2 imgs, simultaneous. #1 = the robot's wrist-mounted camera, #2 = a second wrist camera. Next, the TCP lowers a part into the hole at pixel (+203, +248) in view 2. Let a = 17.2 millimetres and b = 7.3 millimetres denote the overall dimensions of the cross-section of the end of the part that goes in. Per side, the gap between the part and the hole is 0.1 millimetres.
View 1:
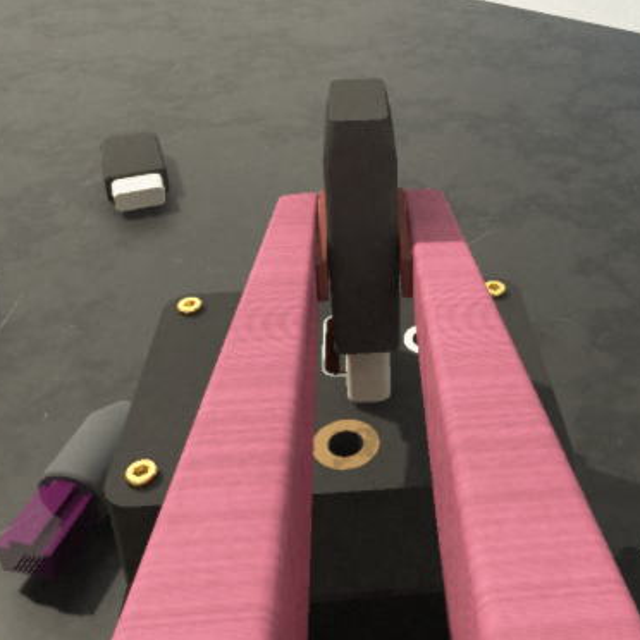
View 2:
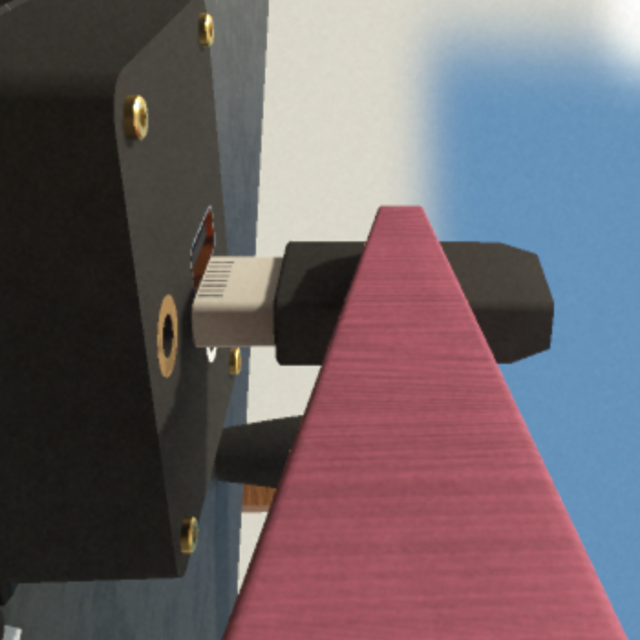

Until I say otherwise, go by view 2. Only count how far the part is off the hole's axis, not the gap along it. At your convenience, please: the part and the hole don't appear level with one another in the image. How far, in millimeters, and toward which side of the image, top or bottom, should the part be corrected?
Toward the top, 7.9 mm
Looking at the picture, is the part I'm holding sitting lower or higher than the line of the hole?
lower
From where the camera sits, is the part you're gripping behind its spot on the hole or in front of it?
In front
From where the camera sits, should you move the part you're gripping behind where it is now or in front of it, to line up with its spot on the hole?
Behind
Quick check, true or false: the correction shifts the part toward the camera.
False
